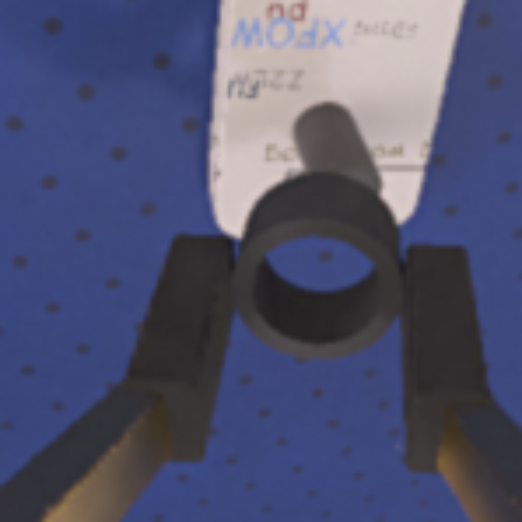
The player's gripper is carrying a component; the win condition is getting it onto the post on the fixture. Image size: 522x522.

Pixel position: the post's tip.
(348, 190)
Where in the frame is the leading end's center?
(321, 241)
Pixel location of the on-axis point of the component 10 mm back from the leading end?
(318, 276)
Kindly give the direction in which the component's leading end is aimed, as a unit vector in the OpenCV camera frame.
[-0.02, -0.57, 0.82]
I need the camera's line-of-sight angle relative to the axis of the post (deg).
40.1 degrees
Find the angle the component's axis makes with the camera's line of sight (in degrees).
32.0 degrees
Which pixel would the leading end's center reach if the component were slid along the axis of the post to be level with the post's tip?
(302, 186)
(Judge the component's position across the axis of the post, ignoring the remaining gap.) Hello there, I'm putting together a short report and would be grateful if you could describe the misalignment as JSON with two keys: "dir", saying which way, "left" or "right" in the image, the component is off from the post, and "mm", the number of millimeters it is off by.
{"dir": "left", "mm": 7.4}
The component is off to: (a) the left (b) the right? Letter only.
a
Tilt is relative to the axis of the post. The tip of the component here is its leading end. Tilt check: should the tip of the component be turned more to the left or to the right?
left
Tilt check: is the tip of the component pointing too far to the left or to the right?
right
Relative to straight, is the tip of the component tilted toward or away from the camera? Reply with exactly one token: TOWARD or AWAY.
AWAY
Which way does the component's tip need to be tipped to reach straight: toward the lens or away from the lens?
Toward the lens, by 13.5°.
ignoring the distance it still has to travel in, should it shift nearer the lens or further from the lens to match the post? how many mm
further from the lens, 4.6 mm
